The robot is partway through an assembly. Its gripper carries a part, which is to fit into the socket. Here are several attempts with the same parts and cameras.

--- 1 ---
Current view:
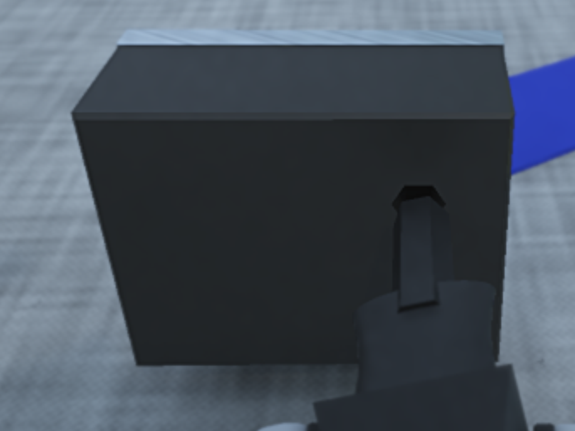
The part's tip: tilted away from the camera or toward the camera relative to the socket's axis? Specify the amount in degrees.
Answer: away, 4 degrees
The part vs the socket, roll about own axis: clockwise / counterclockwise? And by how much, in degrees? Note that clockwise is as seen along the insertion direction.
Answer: counterclockwise, 13 degrees
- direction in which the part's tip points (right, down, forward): [-0.04, -0.46, 0.89]
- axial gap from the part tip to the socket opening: 7.2 mm

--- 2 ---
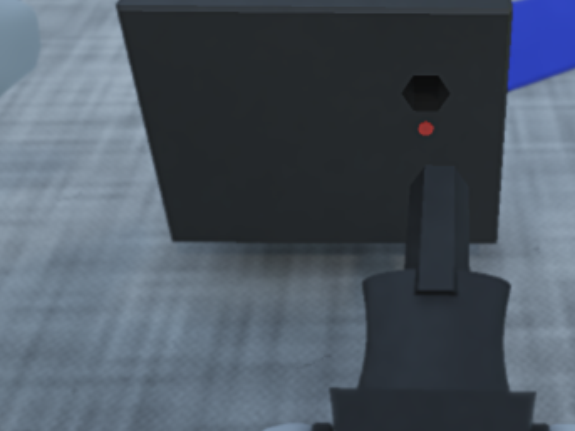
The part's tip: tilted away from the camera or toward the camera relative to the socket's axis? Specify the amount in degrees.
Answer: toward, 2 degrees
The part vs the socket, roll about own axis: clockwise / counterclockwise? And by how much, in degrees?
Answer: 0 degrees
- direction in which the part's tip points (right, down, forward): [0.01, -0.59, 0.81]
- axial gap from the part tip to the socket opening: 23.6 mm

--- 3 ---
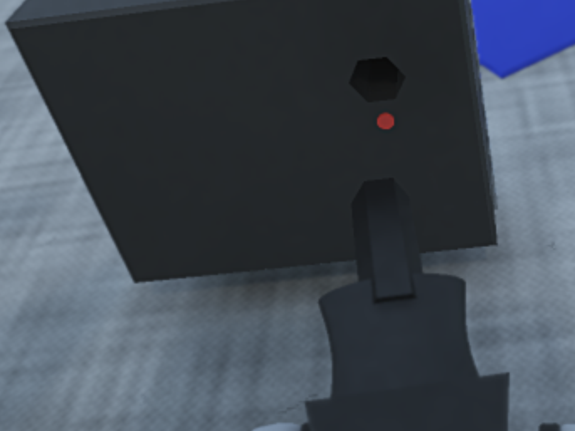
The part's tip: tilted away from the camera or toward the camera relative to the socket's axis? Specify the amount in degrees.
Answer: away, 2 degrees
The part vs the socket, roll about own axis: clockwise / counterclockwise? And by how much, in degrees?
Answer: clockwise, 7 degrees
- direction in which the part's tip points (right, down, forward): [-0.15, -0.54, 0.83]
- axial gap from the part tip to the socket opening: 10.7 mm

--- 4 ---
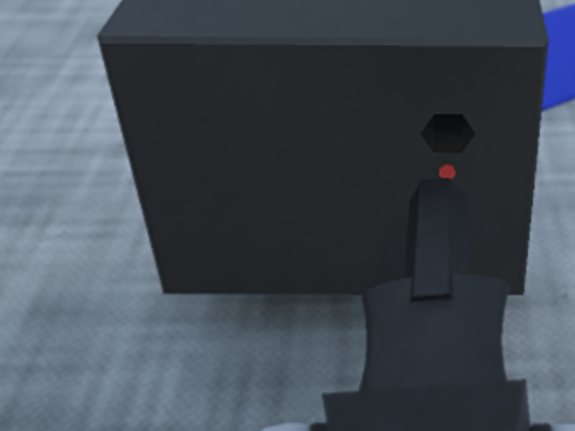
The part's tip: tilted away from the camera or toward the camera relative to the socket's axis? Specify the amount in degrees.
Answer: away, 2 degrees
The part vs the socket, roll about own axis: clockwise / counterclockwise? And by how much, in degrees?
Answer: counterclockwise, 8 degrees
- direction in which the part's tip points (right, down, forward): [0.01, -0.54, 0.84]
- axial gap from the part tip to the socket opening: 10.4 mm

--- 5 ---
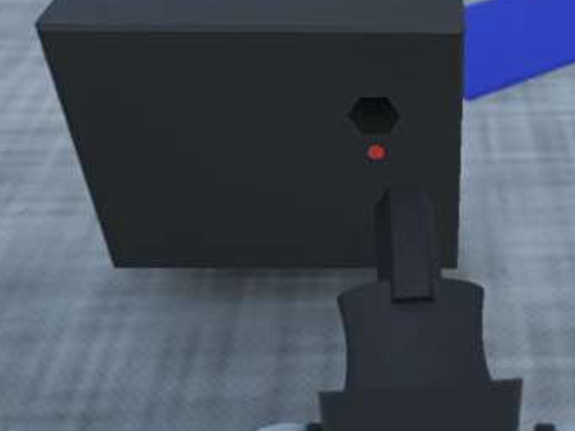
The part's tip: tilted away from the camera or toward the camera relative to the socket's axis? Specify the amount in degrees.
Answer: away, 5 degrees
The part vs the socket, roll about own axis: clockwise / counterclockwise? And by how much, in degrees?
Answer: 0 degrees
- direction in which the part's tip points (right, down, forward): [-0.09, -0.52, 0.85]
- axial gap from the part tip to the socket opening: 15.9 mm

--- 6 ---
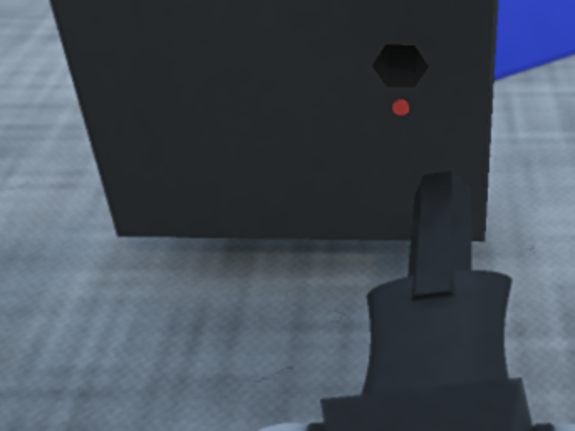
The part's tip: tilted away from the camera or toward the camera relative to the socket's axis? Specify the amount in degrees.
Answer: 0 degrees
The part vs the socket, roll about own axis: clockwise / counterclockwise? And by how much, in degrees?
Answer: counterclockwise, 12 degrees
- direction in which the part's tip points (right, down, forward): [0.02, -0.56, 0.83]
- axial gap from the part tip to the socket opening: 12.8 mm

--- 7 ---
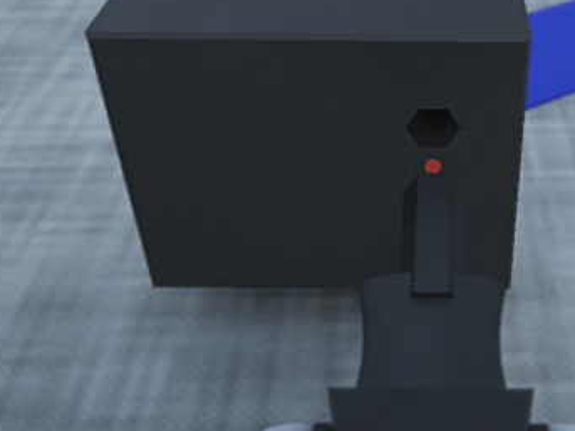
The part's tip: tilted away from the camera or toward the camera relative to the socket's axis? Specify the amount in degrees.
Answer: 0 degrees
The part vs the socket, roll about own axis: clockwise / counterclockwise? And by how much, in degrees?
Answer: 0 degrees
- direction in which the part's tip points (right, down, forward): [-0.01, -0.56, 0.83]
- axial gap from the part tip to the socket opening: 11.7 mm
